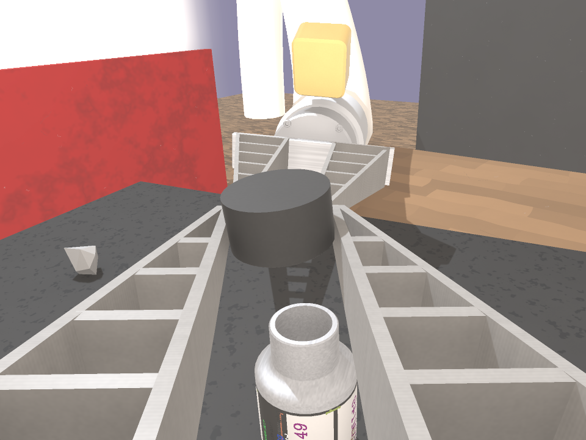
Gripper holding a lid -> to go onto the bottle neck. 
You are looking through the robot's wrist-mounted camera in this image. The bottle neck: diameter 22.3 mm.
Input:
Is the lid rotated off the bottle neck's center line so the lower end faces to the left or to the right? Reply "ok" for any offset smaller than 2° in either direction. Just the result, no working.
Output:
right
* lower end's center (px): (282, 239)
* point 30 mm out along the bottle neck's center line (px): (299, 237)
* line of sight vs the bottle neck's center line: 52.8°
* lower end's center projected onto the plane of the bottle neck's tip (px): (289, 345)
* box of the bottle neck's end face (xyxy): [270, 303, 337, 344]
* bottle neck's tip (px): (303, 322)
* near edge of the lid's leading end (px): (283, 267)

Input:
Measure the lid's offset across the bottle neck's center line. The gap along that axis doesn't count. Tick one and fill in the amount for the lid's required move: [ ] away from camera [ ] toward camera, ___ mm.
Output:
Away from camera, 10.4 mm

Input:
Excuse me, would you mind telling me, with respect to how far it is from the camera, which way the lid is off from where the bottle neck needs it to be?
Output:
Too near the camera
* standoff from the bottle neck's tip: 34.8 mm
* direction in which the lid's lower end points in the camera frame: [0.13, 0.89, 0.44]
